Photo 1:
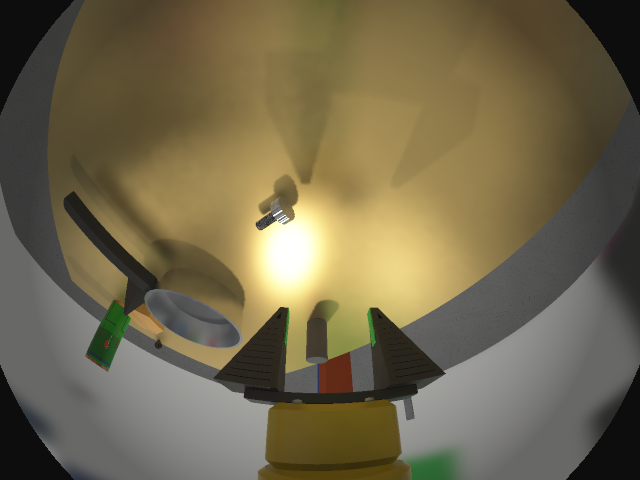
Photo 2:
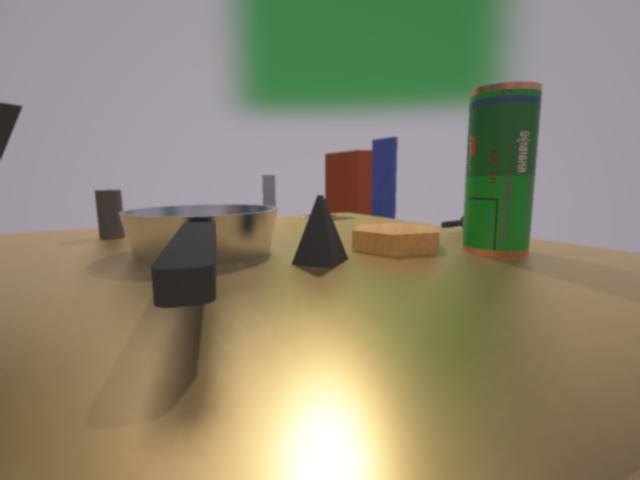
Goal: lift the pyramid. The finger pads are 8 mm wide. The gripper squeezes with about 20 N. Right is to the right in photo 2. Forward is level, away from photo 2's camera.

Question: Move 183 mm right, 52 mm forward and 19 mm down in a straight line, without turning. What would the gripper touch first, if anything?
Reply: Nothing
